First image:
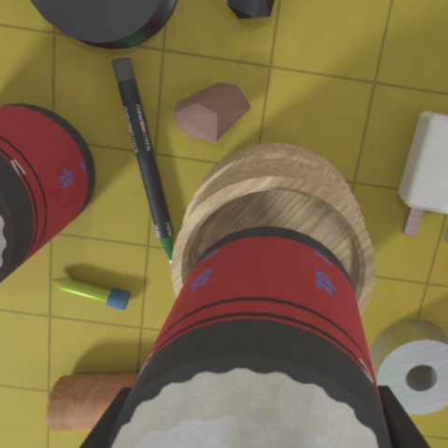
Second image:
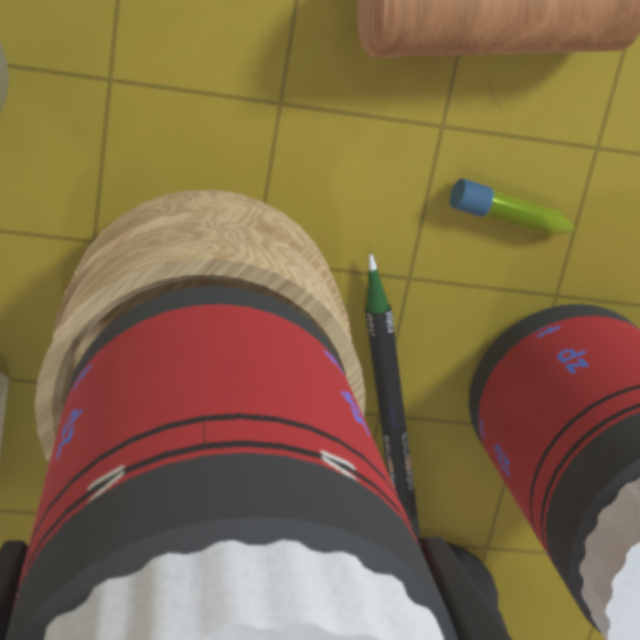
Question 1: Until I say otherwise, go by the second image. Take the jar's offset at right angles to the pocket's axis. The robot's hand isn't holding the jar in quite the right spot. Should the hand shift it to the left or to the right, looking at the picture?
It should shift it to the left.
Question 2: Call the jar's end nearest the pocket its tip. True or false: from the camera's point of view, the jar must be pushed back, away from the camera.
True
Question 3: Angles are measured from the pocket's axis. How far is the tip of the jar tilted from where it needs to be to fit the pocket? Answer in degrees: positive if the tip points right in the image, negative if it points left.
-2.9°
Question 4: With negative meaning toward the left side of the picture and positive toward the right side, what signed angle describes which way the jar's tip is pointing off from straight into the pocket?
-2.9°
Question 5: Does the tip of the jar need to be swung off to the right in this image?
Yes.
